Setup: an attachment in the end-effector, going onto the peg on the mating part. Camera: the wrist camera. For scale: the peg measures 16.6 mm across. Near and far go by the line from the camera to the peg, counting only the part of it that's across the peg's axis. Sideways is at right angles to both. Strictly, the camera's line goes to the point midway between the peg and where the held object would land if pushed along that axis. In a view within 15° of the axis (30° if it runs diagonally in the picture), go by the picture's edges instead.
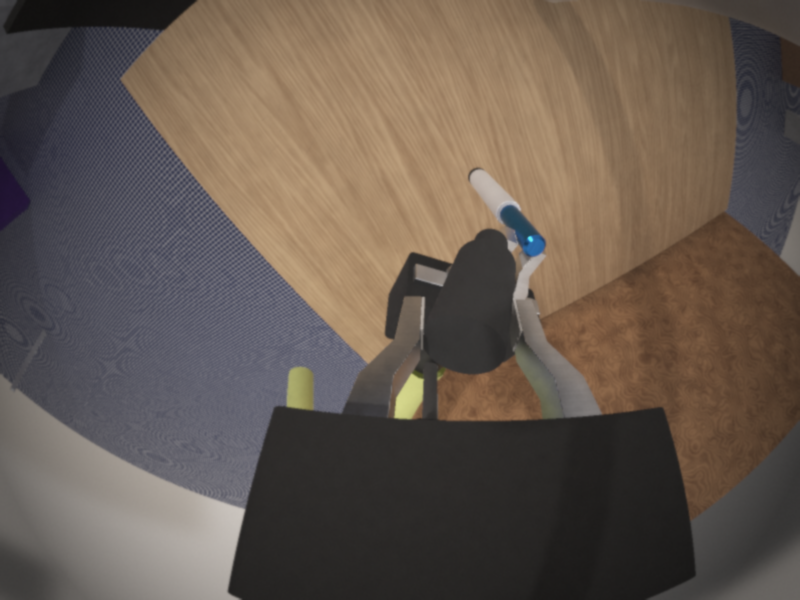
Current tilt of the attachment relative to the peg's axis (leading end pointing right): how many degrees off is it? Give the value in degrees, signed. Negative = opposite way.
20
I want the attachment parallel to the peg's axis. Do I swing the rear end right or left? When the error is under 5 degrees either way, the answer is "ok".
right
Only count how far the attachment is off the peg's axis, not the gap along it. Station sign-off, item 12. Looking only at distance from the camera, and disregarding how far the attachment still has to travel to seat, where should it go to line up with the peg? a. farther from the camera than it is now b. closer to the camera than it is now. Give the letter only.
a
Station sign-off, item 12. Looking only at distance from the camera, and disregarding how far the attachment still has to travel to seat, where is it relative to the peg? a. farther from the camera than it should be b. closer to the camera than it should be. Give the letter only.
b
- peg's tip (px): (535, 247)
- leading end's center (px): (491, 243)
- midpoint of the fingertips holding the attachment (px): (468, 309)
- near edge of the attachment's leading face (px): (482, 229)
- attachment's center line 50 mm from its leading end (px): (477, 295)
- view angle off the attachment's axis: 31 degrees
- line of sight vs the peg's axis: 37 degrees
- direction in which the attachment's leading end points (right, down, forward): [0.35, -0.64, 0.69]
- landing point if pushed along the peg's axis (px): (489, 240)
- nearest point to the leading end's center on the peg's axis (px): (538, 250)
